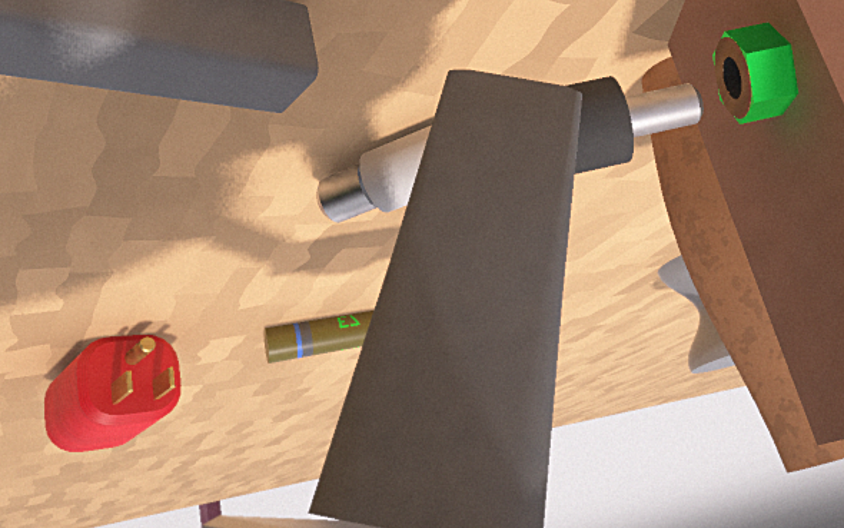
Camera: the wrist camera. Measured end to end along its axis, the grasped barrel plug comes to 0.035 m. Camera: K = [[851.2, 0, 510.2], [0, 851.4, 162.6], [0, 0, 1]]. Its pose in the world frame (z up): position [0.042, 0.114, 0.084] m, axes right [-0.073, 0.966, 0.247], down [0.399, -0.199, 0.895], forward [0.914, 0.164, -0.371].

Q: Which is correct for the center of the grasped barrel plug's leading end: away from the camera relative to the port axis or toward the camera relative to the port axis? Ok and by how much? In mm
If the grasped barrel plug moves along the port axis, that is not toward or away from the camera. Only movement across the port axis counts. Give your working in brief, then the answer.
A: Leading end at (697, 102), port at (732, 78)
Gap along the axis ≈ 5.7 mm
Pushed straight in, it lands at (737, 93)
Its miss has a component of 1.9 px toward the camera
Scale that way ≈ 3.03 px/mm
Offset = 1.9 / 3.03 = 0.6 mm
=> Toward, 0.6 mm
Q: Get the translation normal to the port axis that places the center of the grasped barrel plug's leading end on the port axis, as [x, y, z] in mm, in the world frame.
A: [-0.3, 0.0, -2.2]
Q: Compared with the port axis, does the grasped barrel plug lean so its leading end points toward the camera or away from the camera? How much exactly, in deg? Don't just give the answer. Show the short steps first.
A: If it were straight, the grasped barrel plug would be seen about 70° from end-on
It's seen about 70° from end-on
Its rear end leans 70 - 70 = 0°
=> 0 deg
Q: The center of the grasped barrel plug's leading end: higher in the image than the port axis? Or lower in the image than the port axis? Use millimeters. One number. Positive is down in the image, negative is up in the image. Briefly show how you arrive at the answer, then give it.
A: Leading end at (697, 102), port at (732, 78)
Gap along the axis ≈ 5.7 mm
Pushed straight in, it lands at (737, 93)
Its miss has a component of 16.3 px down in the image
Scale that way ≈ 7.47 px/mm
Offset = 16.3 / 7.47 = 2.2 mm
=> 2.2
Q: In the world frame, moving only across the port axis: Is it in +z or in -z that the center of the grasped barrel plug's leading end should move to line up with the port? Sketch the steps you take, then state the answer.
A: Move down in the image ≈ -2.2 mm, along [0.40, 0.01, 0.91]
Move away from the camera ≈ 0.6 mm, along [0.91, 0.03, -0.41]
z: -2.2 × 0.91 + 0.6 × -0.41 = -2.2 mm
=> -z
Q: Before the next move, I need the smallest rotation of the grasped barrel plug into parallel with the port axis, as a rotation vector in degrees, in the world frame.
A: [0, 0, 0]
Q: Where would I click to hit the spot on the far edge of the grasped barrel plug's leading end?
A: (692, 103)
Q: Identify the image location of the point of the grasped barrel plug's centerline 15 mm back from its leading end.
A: (589, 125)
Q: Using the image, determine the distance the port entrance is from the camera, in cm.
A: 11.9 cm
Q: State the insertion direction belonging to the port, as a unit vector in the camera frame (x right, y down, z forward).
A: [0.97, -0.21, 0.13]
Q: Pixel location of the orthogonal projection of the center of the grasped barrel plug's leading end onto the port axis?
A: (692, 86)
